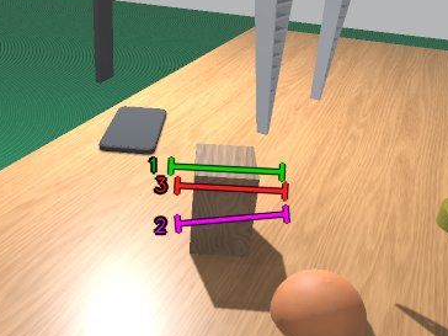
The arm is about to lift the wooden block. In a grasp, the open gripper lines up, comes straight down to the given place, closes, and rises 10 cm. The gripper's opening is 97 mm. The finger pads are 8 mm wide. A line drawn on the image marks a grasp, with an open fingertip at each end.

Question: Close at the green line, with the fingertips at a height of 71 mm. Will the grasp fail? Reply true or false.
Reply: false
